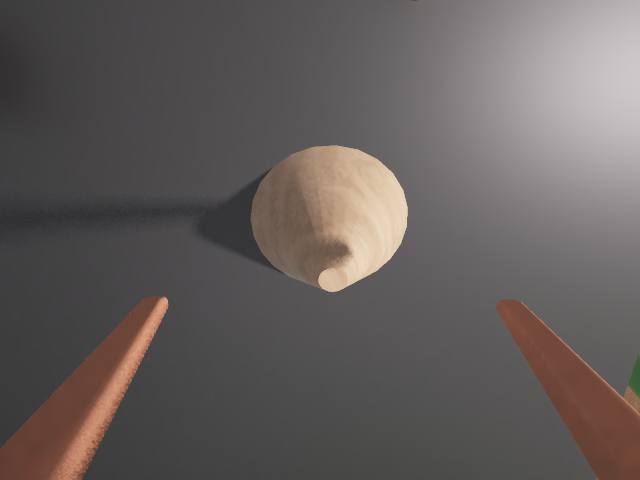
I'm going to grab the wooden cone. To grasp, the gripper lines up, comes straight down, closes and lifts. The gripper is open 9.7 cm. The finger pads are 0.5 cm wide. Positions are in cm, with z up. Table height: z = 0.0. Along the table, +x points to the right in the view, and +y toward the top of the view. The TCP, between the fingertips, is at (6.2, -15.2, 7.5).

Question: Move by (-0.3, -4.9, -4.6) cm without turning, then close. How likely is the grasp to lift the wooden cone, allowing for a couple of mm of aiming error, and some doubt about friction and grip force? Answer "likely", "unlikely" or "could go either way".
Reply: unlikely

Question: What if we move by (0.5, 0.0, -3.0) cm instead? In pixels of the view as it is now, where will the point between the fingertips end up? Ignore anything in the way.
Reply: (343, 250)

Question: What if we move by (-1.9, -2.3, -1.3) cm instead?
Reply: (277, 332)
